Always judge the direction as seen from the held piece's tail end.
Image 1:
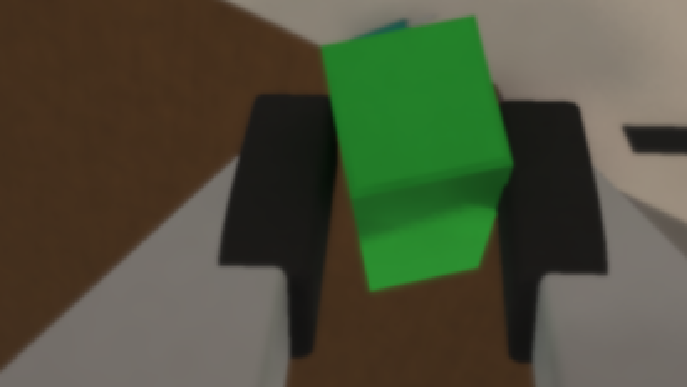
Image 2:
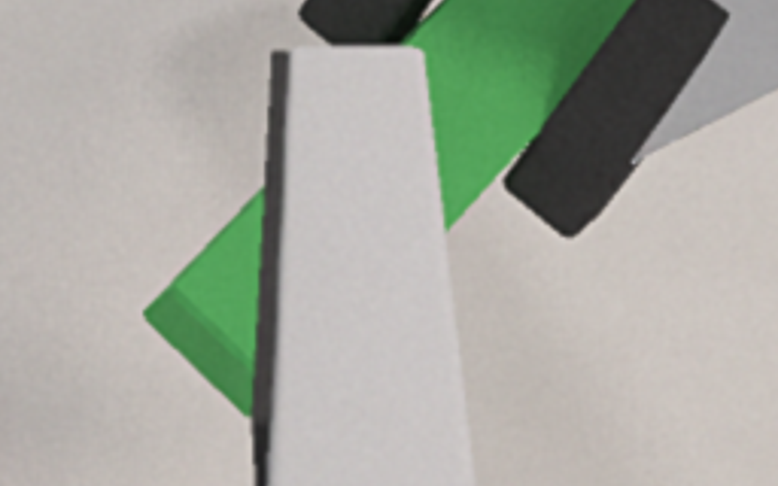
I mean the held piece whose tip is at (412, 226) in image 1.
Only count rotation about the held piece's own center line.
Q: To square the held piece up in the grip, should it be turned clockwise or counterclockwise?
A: Clockwise
